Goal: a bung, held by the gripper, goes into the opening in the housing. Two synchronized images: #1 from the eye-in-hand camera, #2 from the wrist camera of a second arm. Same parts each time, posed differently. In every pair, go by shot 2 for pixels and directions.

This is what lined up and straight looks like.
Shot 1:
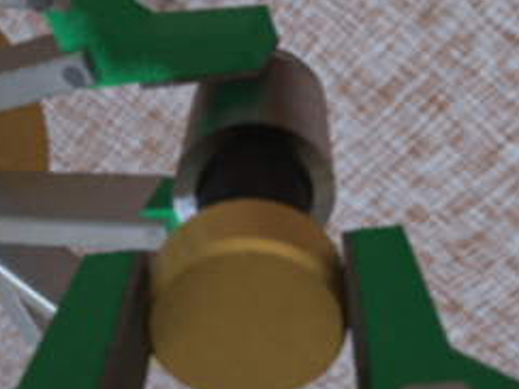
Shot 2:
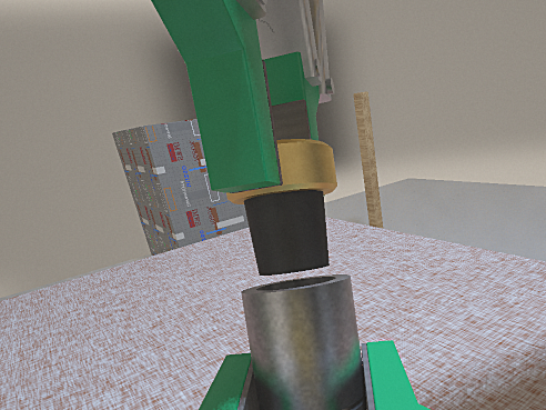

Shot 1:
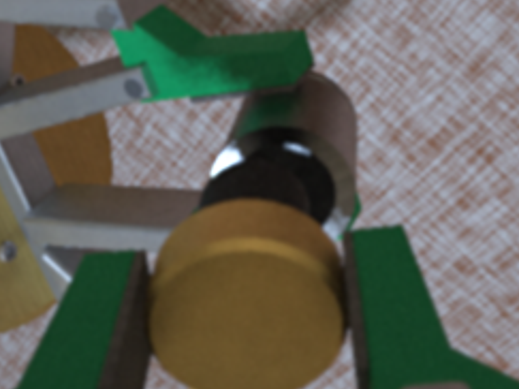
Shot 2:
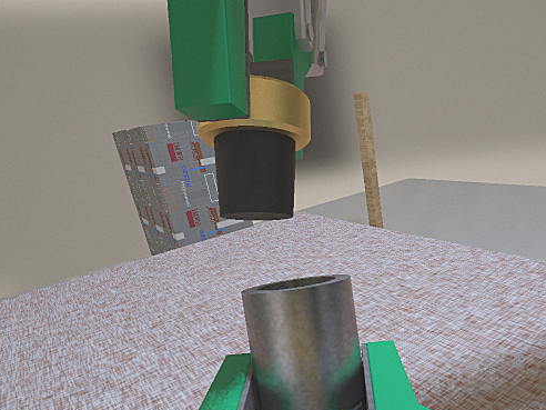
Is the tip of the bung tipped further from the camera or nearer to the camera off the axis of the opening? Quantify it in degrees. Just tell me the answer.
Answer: Nearer, 3°

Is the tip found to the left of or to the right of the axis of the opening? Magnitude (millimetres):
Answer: Left, 6.7 mm

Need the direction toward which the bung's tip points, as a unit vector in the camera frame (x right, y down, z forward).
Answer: [0.02, 1.00, 0.01]

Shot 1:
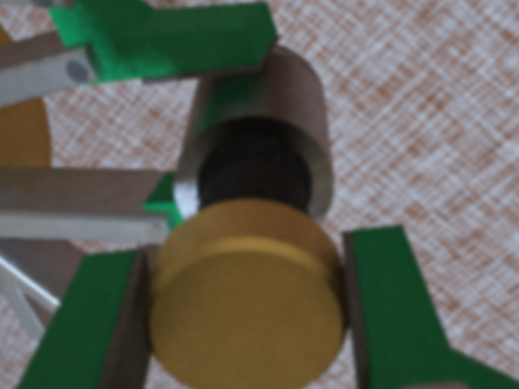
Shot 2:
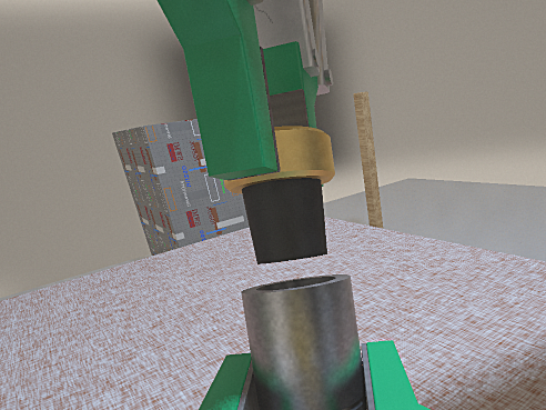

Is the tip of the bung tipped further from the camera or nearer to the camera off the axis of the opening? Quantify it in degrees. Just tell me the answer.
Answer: 0°

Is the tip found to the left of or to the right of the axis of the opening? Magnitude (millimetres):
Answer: Left, 0.1 mm

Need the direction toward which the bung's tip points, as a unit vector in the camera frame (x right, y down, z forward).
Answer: [0.14, 0.99, 0.07]

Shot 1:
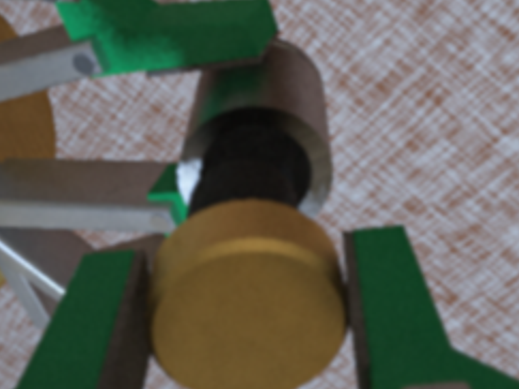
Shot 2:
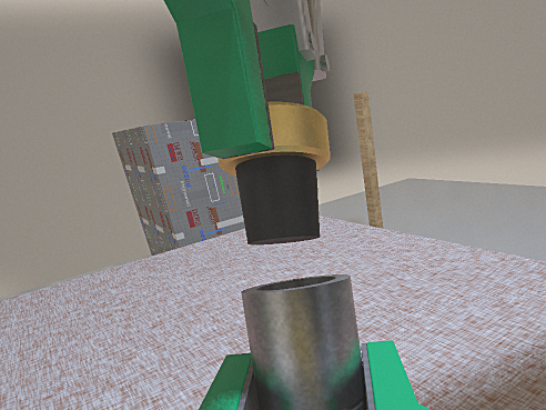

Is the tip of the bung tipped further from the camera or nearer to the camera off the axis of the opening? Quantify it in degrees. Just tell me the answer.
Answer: Nearer, 4°

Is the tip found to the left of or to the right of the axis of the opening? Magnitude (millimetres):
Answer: Left, 1.4 mm

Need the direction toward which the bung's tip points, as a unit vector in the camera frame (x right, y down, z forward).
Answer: [0.11, 0.99, 0.00]
